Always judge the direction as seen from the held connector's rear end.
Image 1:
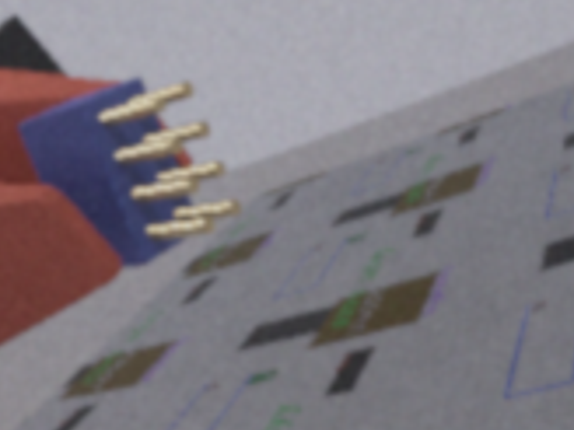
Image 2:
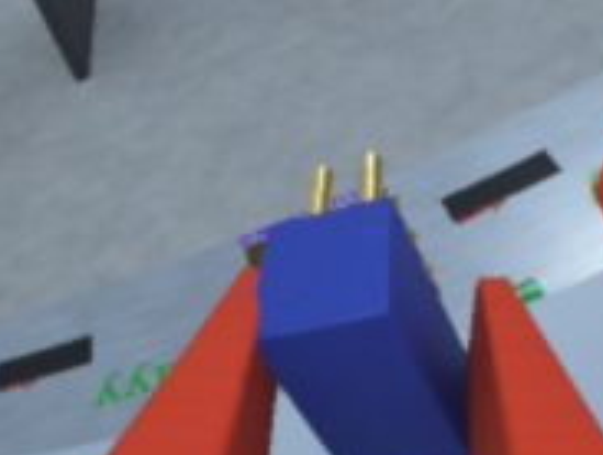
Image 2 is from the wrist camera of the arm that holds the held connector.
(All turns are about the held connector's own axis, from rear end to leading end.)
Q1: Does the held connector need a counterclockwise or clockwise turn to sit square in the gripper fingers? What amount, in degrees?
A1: Clockwise, 21.7°
